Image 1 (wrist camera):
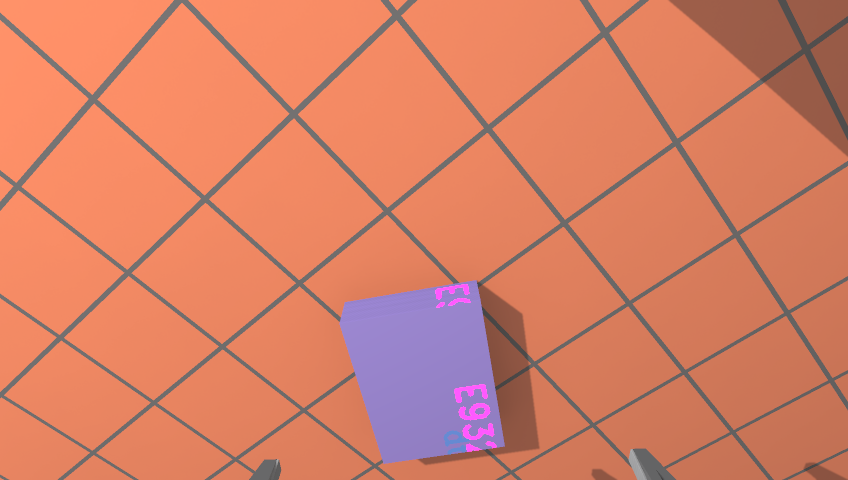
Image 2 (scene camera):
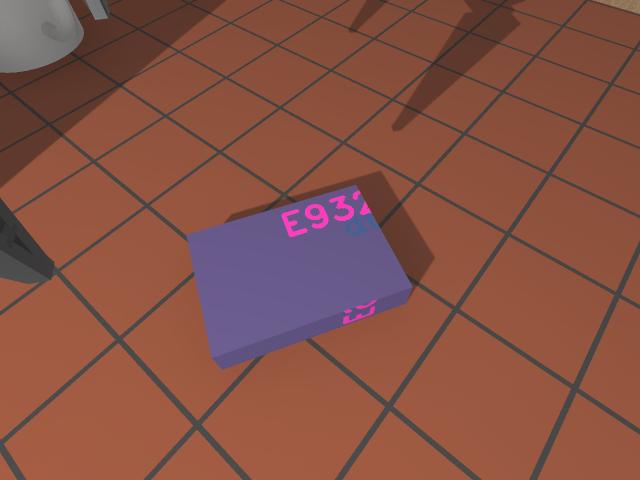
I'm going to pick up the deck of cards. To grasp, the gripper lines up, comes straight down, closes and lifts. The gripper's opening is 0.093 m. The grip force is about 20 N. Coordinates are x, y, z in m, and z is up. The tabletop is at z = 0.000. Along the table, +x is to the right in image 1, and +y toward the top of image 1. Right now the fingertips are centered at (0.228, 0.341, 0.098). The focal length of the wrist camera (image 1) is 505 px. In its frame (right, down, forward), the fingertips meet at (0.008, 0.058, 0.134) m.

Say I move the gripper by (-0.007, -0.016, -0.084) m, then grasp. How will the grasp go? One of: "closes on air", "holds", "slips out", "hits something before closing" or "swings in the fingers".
holds
